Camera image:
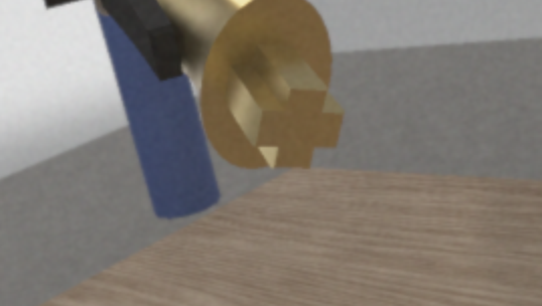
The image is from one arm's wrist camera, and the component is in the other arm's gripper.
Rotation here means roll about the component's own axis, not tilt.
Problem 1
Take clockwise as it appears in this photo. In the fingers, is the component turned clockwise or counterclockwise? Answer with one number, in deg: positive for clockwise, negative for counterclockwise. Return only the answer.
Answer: 20
